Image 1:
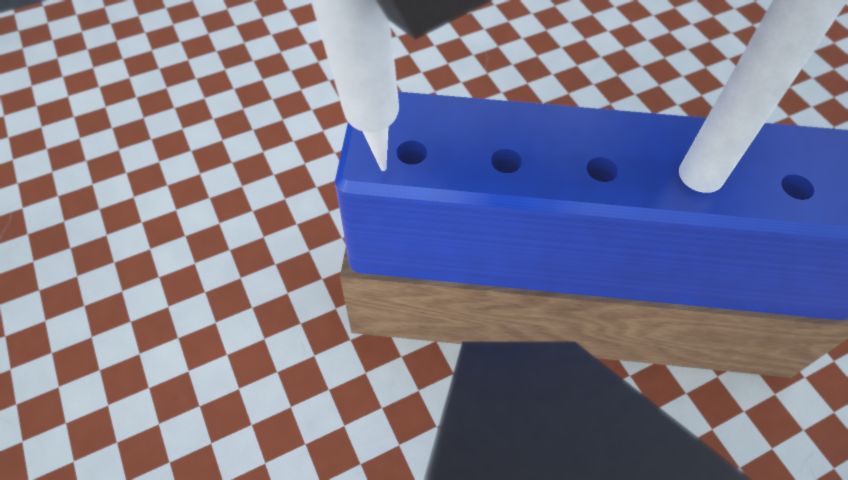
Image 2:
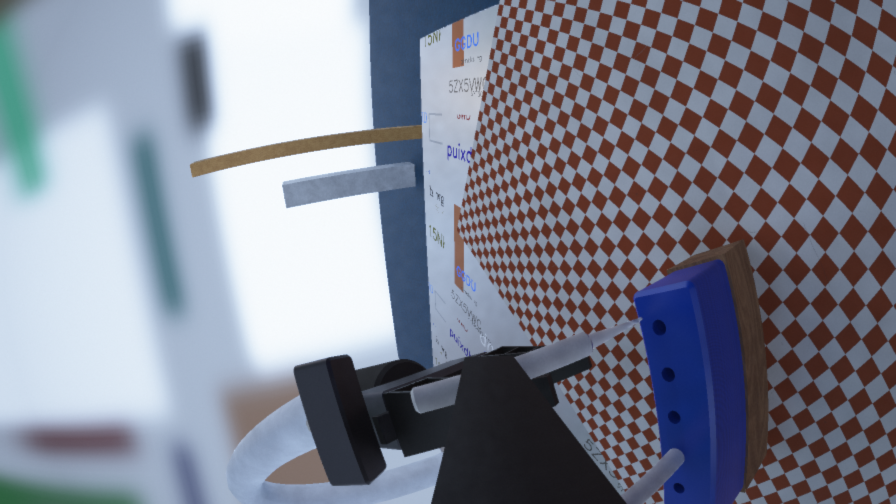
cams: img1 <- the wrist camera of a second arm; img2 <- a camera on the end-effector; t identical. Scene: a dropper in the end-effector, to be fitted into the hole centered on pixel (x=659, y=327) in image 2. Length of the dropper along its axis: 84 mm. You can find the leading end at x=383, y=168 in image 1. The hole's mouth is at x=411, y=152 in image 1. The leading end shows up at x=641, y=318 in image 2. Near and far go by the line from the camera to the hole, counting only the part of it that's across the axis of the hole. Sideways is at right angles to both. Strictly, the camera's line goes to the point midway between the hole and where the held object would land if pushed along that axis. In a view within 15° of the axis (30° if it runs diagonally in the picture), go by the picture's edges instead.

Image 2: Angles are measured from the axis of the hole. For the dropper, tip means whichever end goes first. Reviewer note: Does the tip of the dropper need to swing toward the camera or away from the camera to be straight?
The tip needs to swing 15.3° away from the camera.
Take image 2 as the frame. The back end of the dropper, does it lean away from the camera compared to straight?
Yes
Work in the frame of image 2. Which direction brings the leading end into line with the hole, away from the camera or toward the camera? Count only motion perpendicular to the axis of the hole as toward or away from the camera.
toward
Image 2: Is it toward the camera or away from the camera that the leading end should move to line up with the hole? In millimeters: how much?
3.7 mm toward
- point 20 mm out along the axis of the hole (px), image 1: x=411, y=76
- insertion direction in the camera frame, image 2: [0.91, -0.20, 0.37]
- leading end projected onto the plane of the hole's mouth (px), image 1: x=383, y=173
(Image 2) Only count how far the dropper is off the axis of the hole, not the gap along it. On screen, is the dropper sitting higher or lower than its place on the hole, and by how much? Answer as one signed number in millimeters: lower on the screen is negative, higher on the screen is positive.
+6.5 mm
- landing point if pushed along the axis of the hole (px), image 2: x=643, y=317
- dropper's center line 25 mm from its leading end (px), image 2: x=585, y=343
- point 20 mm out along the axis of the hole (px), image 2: x=627, y=349
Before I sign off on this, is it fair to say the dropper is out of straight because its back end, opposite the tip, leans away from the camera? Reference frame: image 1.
No
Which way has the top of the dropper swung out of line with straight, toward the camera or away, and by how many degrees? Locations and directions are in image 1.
Toward the camera, 16.2°
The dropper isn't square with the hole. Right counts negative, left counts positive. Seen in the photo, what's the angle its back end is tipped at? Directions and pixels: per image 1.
2.3°
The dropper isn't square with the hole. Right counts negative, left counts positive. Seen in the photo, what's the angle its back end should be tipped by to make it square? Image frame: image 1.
-2.3°
